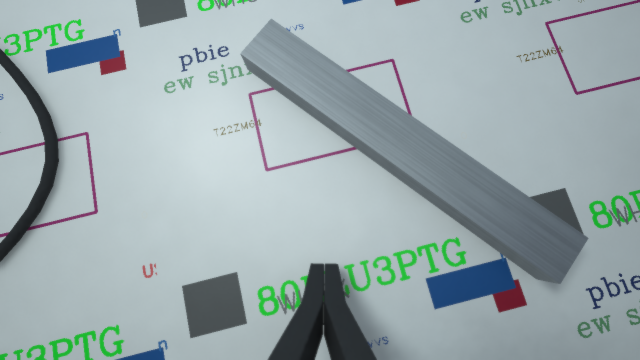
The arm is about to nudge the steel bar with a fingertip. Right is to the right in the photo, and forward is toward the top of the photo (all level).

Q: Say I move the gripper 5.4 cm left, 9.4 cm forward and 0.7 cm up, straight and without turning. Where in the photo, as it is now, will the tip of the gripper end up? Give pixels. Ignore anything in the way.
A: [217, 88]

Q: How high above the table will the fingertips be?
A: 1.1 cm

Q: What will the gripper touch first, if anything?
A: Nothing

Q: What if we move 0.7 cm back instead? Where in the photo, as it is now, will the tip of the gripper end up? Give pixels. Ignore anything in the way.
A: [324, 294]
